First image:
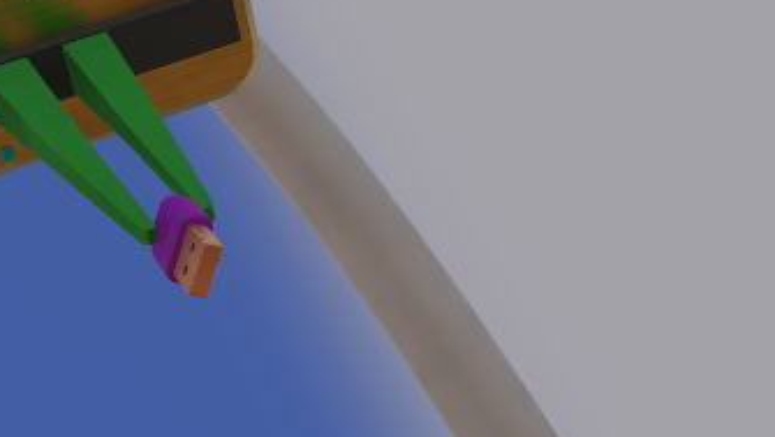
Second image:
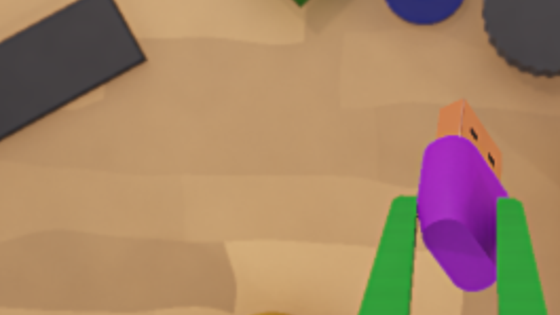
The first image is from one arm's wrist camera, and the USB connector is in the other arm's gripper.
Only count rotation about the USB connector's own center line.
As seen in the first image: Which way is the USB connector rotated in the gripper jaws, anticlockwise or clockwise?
Clockwise

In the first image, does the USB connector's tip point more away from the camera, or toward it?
Toward

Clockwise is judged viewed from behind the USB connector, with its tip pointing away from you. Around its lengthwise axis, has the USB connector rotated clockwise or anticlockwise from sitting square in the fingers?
Anticlockwise
